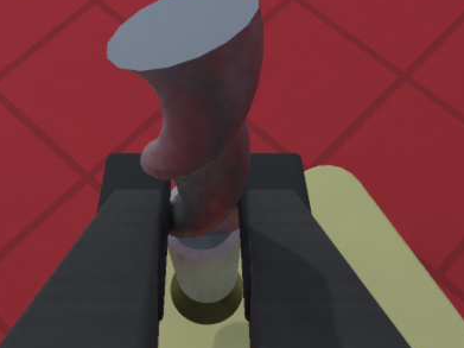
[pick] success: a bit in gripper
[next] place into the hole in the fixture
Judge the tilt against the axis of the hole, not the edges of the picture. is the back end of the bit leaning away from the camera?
no

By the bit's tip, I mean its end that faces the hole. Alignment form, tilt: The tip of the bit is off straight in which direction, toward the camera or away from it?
The tip is off straight by 12° away from the camera.

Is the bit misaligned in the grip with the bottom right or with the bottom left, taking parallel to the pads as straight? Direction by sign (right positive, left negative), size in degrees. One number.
1

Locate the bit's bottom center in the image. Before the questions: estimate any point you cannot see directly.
(207, 273)

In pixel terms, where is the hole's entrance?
(206, 288)

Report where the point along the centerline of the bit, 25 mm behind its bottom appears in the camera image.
(205, 252)

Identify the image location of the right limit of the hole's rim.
(243, 289)

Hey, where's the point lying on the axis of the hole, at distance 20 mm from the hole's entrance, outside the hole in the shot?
(207, 254)

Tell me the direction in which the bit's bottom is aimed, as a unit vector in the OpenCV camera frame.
[0.02, 0.32, 0.95]

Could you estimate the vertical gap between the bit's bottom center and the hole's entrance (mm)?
8.8

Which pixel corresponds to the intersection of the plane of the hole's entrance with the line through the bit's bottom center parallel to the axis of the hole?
(207, 287)
